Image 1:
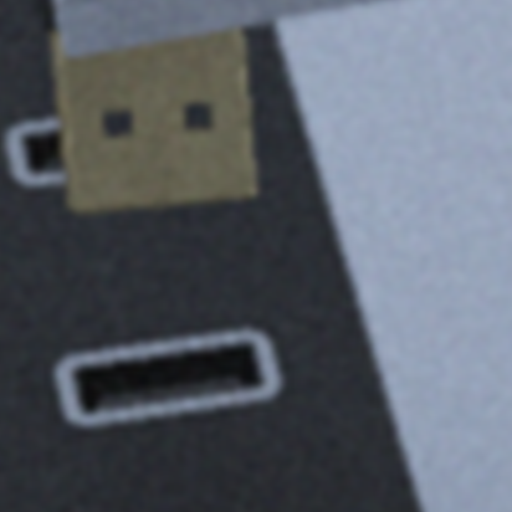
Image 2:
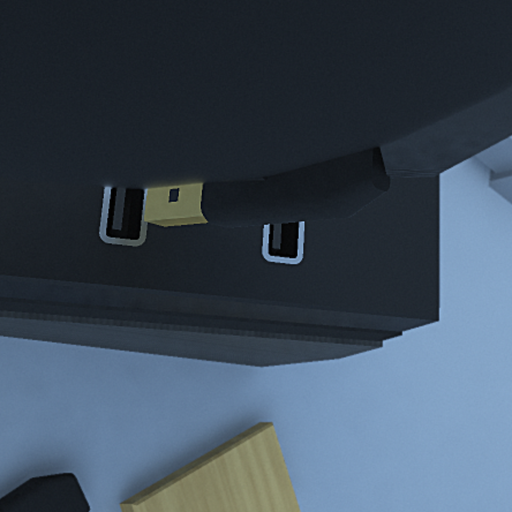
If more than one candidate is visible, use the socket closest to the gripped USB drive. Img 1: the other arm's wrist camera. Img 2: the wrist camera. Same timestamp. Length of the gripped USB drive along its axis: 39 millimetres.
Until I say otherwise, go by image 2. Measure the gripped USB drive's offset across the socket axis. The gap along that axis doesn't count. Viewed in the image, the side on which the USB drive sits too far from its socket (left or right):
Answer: Right
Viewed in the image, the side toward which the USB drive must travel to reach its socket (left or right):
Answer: Left
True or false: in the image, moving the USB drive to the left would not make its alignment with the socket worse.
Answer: True
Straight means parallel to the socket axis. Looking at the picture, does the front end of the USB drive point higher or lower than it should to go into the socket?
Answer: higher
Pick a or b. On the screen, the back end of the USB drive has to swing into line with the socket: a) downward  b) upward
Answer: b
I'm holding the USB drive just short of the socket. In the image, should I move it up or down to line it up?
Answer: up
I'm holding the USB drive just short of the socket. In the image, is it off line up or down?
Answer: down
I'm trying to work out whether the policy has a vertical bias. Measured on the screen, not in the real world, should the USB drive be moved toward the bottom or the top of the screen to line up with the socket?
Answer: Top
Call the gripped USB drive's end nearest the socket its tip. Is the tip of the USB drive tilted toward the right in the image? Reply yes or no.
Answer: no
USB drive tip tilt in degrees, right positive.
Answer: -32.8
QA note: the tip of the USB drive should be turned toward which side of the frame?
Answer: Right
